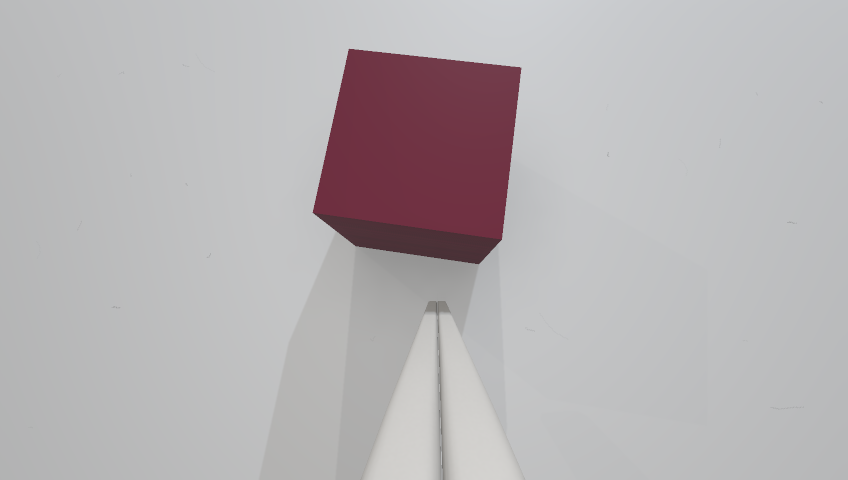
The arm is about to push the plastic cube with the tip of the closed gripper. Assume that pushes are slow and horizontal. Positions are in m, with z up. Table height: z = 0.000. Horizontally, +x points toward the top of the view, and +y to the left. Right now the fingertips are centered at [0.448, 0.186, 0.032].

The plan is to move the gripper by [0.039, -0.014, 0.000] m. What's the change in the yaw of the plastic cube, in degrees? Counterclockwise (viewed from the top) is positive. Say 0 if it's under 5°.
25
